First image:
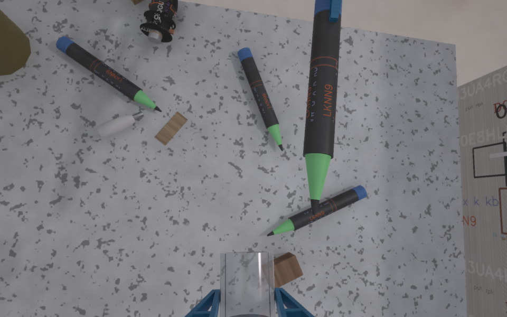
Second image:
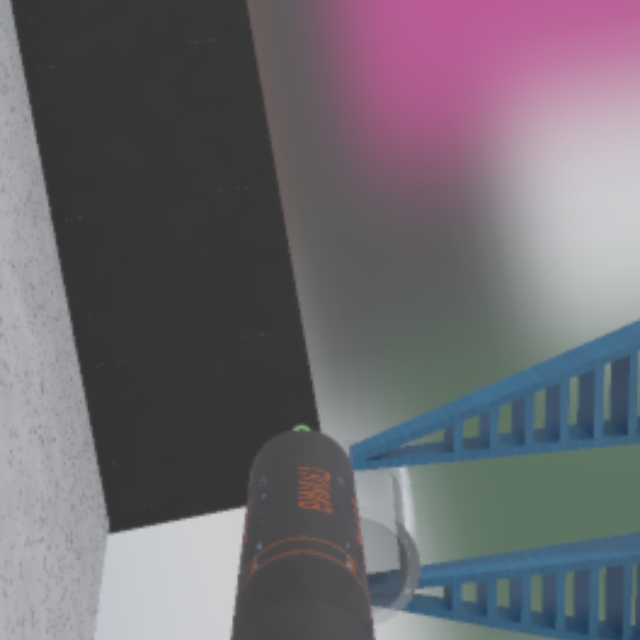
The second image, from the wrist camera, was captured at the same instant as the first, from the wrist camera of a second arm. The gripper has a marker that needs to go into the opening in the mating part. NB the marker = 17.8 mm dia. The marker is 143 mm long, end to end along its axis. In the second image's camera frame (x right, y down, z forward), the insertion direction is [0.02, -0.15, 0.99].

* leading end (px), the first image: (313, 215)
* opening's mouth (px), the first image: (246, 252)
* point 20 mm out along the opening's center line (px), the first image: (246, 213)
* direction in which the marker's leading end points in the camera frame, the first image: [-0.11, 0.97, -0.22]
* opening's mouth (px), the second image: (355, 567)
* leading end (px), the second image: (301, 428)
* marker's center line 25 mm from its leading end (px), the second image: (301, 465)
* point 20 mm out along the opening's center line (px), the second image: (355, 616)
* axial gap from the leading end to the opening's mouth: 19.2 mm
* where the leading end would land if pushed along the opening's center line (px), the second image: (304, 392)
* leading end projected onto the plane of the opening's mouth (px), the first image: (316, 250)
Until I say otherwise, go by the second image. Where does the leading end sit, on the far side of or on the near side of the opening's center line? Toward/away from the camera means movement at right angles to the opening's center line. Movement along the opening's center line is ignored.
near side
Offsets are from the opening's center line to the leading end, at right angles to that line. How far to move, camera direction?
38.3 mm away from the camera.
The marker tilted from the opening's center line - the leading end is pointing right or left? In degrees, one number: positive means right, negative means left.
-2
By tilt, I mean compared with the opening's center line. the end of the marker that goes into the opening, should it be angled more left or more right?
right
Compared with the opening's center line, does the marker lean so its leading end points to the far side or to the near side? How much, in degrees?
8° to the far side
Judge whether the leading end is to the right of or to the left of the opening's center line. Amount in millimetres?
11.8 mm left
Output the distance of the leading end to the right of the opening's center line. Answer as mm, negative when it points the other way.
-11.8
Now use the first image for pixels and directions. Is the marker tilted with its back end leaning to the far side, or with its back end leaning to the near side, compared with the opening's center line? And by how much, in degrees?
1° to the near side
